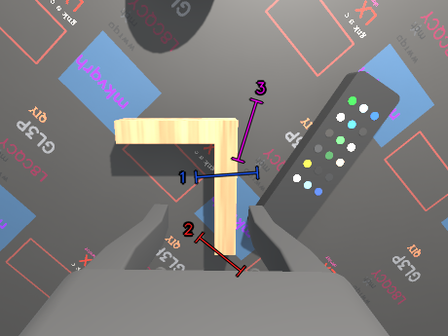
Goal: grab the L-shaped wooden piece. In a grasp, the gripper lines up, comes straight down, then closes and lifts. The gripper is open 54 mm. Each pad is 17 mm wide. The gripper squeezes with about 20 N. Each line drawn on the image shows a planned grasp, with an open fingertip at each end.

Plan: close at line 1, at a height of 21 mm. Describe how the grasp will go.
It's held firmly, and lifts cleanly.
